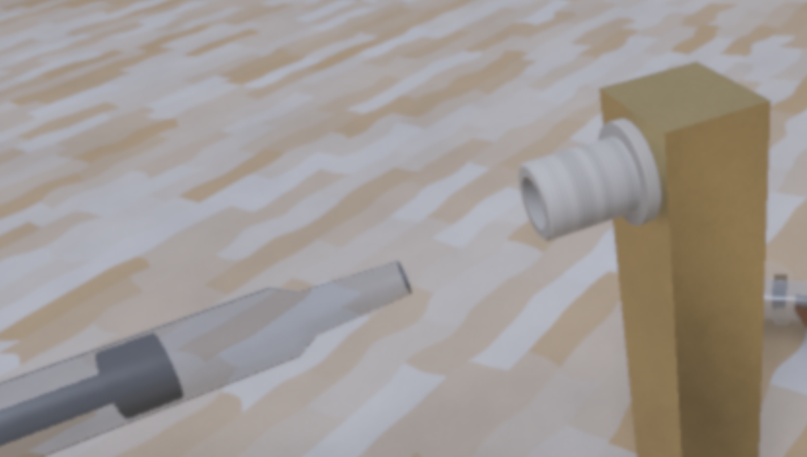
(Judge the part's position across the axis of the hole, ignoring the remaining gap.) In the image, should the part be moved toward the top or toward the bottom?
Top
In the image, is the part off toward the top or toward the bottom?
Bottom
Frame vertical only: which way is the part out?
Toward the bottom
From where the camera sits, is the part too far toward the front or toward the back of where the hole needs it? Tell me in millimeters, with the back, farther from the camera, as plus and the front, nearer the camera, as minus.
+2.6 mm
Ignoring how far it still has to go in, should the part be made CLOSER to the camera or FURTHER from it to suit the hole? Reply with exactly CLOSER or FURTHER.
CLOSER
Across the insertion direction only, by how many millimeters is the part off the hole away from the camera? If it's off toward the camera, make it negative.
+2.6 mm
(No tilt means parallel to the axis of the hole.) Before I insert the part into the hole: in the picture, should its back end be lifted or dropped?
Lifted
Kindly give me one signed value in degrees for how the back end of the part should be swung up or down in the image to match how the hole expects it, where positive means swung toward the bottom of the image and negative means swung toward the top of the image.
-2°
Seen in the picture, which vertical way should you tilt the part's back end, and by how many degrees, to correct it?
Up, 2°
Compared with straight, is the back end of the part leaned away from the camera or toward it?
Toward the camera
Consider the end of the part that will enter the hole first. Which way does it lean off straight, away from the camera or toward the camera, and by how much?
Away from the camera, 2°
